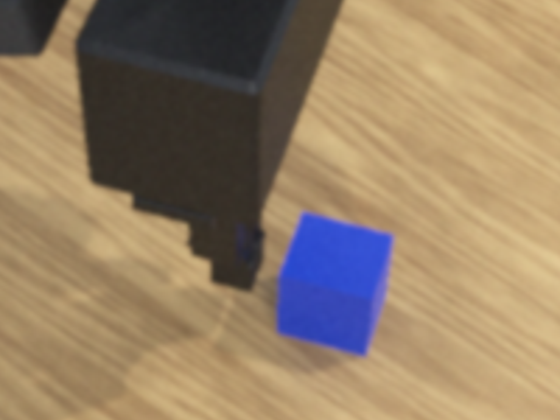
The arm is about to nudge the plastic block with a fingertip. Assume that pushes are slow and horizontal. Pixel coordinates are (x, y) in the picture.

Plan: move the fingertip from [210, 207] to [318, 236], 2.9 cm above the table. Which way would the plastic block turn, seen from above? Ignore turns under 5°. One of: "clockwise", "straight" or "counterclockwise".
clockwise
